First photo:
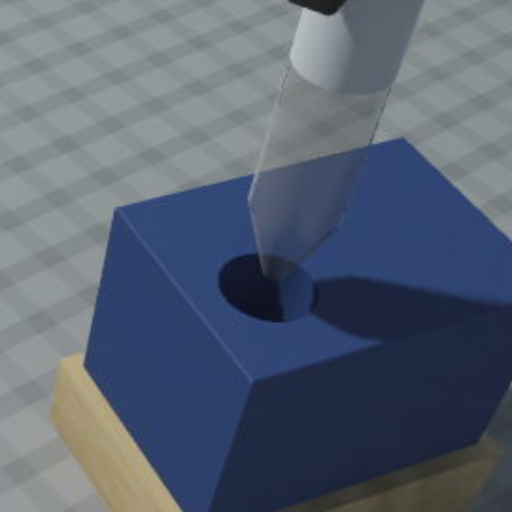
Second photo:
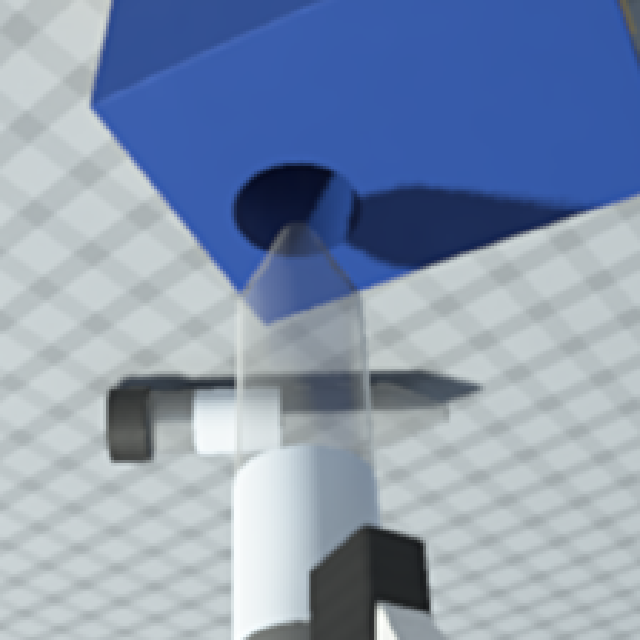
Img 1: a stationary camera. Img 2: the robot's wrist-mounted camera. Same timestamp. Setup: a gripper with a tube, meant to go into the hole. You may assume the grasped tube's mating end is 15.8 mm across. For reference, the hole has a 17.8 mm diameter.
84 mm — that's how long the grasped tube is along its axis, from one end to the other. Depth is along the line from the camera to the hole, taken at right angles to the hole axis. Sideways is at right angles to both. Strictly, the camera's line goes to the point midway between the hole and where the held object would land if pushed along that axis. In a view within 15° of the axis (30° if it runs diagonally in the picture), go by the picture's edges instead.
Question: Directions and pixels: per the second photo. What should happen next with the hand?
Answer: It's lined up and straight, so push it straight in.
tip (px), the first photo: (274, 272)
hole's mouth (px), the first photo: (268, 287)
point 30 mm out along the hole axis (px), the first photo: (315, 145)
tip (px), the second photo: (297, 233)
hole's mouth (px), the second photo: (297, 211)
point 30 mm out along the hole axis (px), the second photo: (302, 379)
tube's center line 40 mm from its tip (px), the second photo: (305, 476)
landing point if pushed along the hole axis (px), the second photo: (297, 214)
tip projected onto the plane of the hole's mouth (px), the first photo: (268, 288)
